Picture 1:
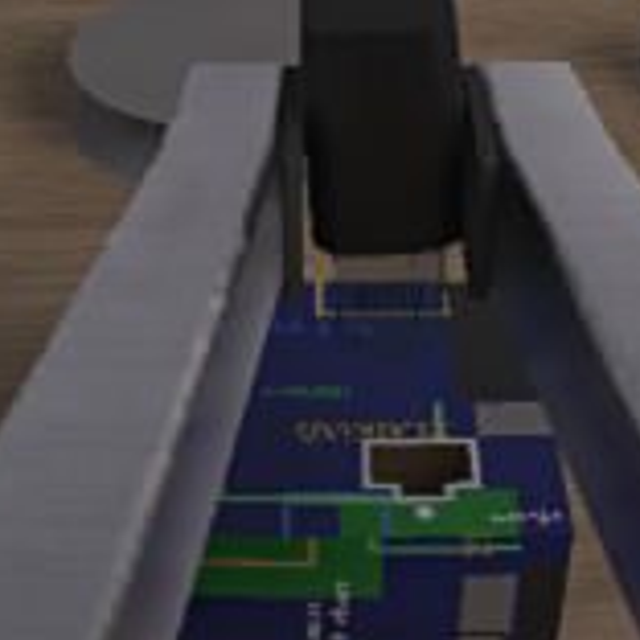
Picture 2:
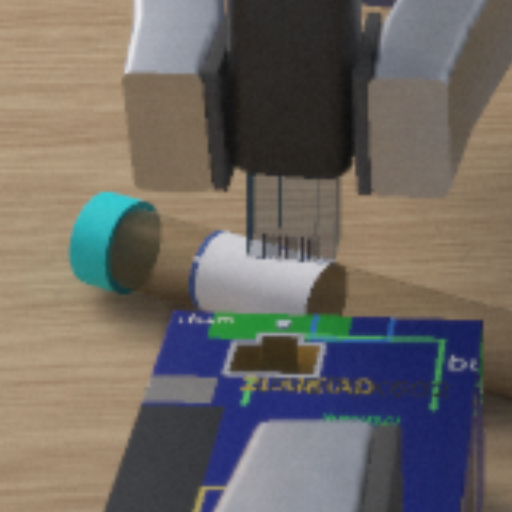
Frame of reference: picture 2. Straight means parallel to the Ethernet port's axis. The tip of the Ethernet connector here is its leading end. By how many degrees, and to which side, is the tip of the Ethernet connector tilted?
4° to the left
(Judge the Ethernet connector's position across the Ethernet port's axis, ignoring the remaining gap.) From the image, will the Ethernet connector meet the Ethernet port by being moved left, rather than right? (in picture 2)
Yes
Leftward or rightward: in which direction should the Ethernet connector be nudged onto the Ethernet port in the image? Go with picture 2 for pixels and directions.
Leftward
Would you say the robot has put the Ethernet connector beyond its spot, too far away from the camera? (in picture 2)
No
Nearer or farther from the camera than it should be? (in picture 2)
nearer
